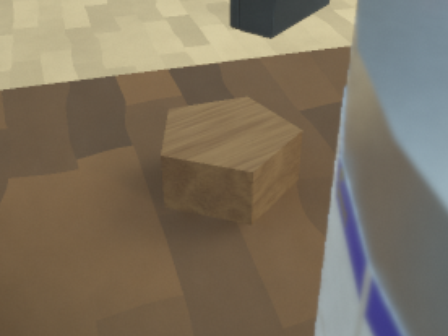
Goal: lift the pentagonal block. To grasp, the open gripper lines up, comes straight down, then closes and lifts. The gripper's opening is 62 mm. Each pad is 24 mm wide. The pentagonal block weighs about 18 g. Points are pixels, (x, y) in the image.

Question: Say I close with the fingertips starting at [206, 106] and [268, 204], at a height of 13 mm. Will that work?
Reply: Yes.
